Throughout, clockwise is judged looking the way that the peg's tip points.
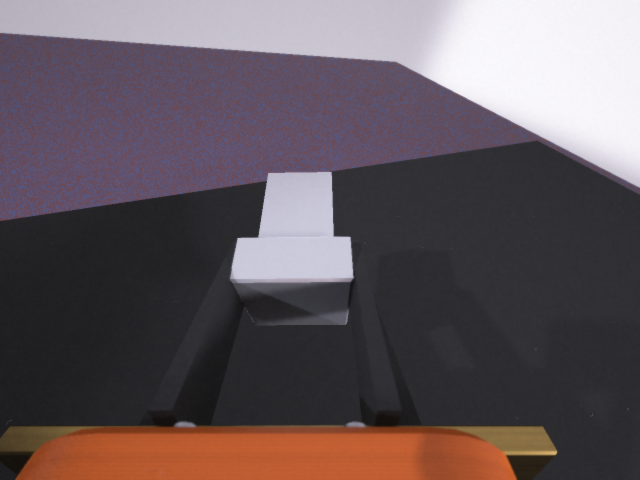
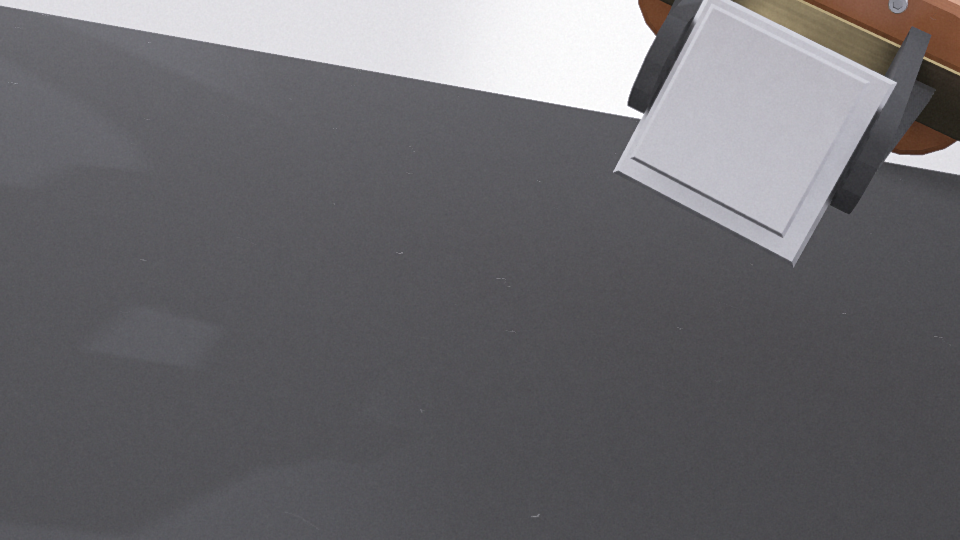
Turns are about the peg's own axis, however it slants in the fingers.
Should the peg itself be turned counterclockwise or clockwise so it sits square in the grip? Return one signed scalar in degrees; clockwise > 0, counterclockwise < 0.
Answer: 1

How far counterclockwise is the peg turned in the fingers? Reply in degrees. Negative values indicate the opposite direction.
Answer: 1
